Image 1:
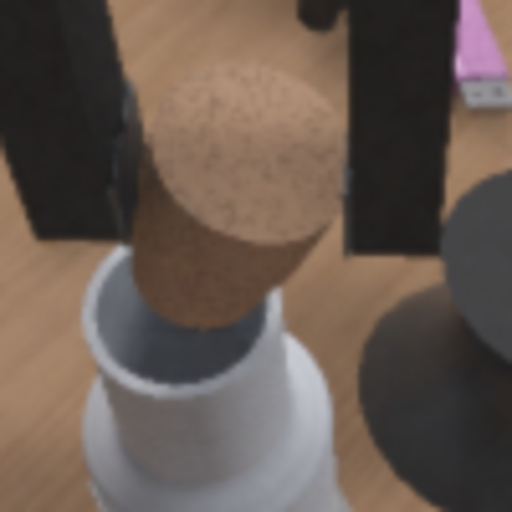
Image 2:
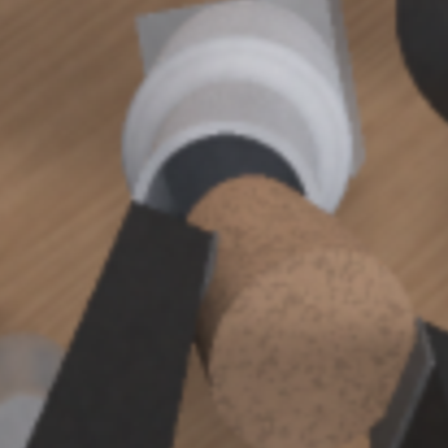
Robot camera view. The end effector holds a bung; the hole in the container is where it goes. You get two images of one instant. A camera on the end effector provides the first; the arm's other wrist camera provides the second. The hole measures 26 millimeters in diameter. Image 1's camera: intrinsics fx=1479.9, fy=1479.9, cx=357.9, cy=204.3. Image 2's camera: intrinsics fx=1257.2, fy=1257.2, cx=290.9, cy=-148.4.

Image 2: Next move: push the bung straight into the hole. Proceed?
No. Swing the bung's rear end 18 degrees to the left and 5 degrees toward the viewer, pivoting on its leading end. Move the bung 3.5 mm to the left. Then guide it straight in.
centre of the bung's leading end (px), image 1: (197, 266)
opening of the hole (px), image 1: (181, 307)
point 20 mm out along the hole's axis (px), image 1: (166, 238)
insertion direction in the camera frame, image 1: [0.00, 0.53, 0.85]
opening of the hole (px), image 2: (226, 216)
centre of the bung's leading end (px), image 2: (246, 240)
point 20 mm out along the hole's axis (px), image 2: (219, 259)
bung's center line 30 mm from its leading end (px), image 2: (309, 344)
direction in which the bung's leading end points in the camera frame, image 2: [-0.30, -0.13, 0.95]
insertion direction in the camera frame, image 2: [0.00, -0.01, 1.00]
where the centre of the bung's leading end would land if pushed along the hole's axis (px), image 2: (248, 218)
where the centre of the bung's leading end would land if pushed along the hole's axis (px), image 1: (204, 302)
